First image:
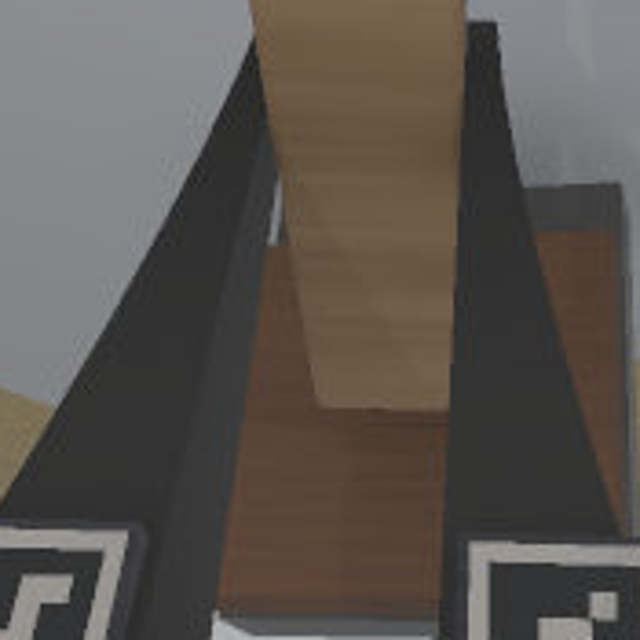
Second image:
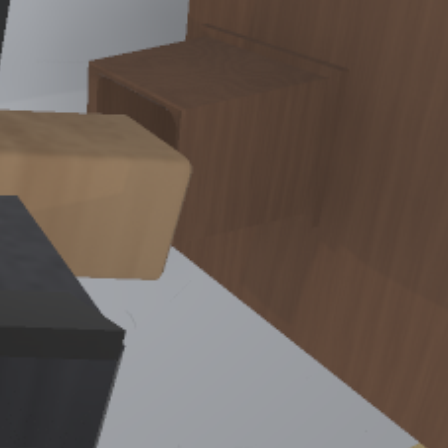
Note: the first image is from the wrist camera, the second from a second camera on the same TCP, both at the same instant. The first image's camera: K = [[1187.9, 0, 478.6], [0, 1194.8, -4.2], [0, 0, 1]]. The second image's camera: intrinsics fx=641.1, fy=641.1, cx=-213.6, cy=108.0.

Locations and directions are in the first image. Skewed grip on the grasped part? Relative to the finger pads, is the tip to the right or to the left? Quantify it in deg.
0°

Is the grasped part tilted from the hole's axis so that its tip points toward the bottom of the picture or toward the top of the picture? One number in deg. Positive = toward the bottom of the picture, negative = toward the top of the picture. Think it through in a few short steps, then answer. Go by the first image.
Tip at (392, 346)
50 mm back along its center line: (379, 157)
If it were straight, that would be at (297, 208)
The difference has a component of 49.4 px toward the top of the picture
At about 6.71 px/mm, that's 49.4 / 6.71 = 7.4 mm
Its back end leans asin(7.4 / 50) = 9° that way, so its tip points toward the bottom of the picture
Final answer: +9

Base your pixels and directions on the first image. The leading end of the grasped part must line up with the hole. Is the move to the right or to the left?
right

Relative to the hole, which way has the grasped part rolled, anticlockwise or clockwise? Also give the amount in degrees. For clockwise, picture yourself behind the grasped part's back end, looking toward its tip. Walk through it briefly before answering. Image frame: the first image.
Across its tip, its midline runs from (329, 344) to (455, 347)
Matched to the hole, that would run from (329, 342) to (455, 349)
So it's rolled about 2° anticlockwise
Final answer: 2° anticlockwise

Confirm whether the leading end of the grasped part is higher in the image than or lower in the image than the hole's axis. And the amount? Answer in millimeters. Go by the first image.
13.9 mm lower

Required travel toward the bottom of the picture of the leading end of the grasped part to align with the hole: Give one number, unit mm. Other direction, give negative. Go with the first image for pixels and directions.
-13.9
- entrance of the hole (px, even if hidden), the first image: (415, 280)
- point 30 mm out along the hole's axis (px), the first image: (369, 202)
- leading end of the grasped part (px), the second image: (144, 193)
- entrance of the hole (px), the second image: (126, 148)
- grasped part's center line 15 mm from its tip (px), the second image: (62, 190)
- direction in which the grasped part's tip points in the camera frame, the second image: [1.00, 0.04, 0.02]
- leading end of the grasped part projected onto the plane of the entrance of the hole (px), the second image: (175, 186)
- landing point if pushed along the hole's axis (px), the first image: (401, 359)

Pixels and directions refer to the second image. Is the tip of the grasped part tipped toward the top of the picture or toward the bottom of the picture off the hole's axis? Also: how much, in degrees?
15° down

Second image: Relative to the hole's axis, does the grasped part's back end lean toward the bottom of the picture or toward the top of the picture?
up
